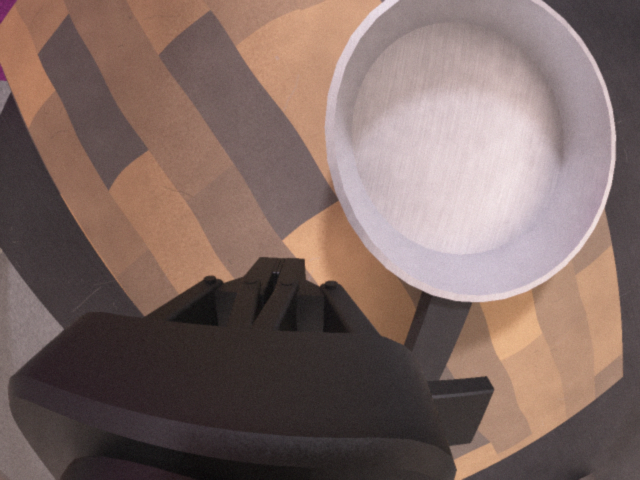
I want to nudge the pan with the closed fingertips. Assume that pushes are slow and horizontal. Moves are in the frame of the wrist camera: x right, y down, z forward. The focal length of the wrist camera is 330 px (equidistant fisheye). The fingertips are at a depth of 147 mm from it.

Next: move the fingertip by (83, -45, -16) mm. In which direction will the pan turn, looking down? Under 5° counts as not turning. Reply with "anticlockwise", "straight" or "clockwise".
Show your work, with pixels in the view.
The push goes from (282, 278) to (472, 175).
In the view, it goes mostly right.
The center of mass is at (473, 162). Projected to the push's height, it's at (489, 165).
The push's line passes through the center of mass.
Pushing right, through the center of mass, slides it with almost no turn.
Answer: straight

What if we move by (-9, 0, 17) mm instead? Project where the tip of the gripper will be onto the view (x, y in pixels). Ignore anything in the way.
(269, 274)

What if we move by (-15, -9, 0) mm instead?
(249, 259)

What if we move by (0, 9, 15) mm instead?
(285, 294)
